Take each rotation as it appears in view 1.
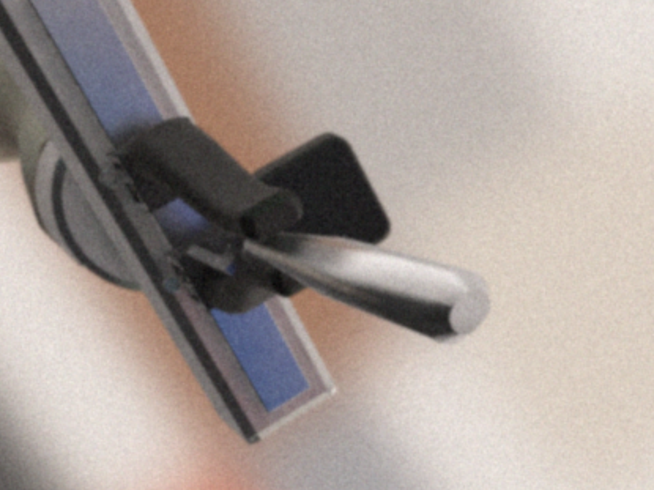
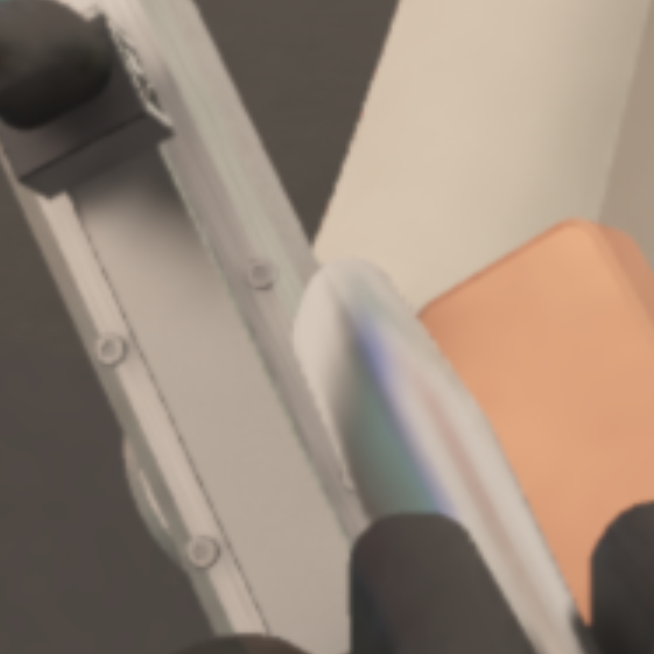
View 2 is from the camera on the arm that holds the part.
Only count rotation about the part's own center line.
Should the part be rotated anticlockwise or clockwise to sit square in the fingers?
clockwise

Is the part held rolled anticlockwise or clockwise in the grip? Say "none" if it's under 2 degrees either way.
anticlockwise
